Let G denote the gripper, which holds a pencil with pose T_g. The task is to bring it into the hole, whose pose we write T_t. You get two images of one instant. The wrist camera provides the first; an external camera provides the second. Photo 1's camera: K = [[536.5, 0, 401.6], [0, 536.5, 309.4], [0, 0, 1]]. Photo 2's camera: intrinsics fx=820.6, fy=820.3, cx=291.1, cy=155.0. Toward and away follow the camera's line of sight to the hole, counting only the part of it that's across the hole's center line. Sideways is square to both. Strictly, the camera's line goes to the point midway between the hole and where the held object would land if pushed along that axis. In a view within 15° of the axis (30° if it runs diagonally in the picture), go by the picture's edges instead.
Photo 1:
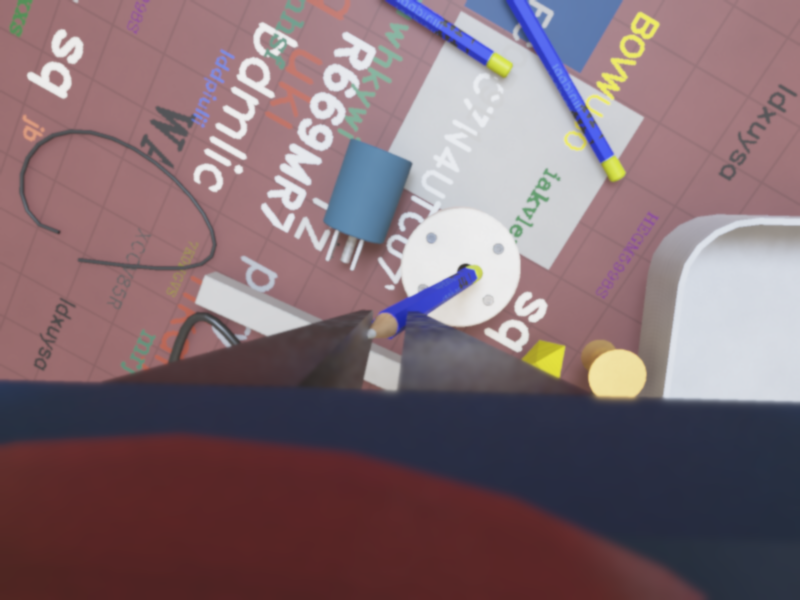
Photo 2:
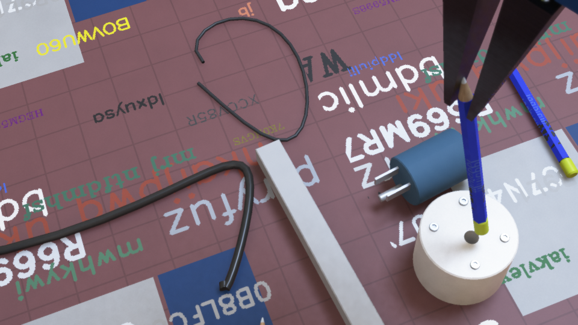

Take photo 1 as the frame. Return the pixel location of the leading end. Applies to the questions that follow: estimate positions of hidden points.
(475, 272)
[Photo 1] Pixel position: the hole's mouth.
(465, 271)
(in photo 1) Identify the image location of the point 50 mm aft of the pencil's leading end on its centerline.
(442, 292)
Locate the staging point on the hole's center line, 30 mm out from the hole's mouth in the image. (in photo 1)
(468, 282)
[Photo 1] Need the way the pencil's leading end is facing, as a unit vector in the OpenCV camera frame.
[0.35, -0.20, 0.92]
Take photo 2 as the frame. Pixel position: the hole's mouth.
(471, 237)
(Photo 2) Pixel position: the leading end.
(481, 230)
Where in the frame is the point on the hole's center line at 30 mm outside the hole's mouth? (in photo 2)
(480, 211)
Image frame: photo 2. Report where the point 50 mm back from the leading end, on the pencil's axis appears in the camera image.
(474, 170)
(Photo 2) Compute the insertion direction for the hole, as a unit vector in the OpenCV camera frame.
[0.03, 0.52, 0.86]
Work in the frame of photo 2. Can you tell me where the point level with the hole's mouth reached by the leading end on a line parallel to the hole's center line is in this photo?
(478, 239)
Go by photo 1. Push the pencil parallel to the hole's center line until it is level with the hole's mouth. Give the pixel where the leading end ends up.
(473, 269)
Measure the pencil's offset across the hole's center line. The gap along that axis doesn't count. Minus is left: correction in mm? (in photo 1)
-3.6 mm
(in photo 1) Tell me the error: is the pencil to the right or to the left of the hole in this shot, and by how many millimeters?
To the right, 3.6 millimeters
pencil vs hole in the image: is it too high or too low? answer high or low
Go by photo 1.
high
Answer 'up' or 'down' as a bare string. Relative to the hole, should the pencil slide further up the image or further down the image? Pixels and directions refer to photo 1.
down
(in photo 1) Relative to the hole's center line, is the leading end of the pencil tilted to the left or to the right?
right
